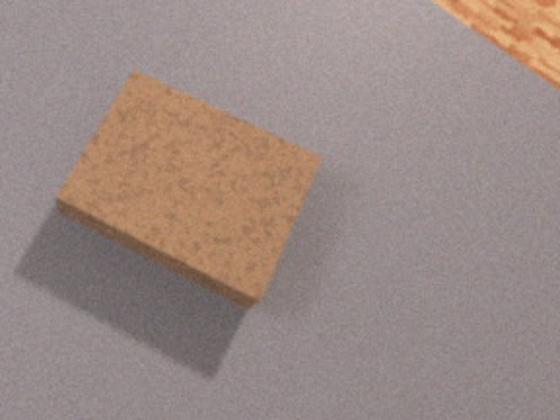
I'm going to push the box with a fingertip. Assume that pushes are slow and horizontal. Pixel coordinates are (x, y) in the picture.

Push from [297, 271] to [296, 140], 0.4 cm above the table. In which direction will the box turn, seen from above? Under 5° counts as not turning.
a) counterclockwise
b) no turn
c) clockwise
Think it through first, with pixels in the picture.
In the picture, it goes mostly up.
The center of mass is at [188, 184]. Projected to the push's height, it's at [186, 189].
The push's line passes right of the center of mass.
Pushing up, right of the center of mass, turns it counterclockwise.
Answer: a
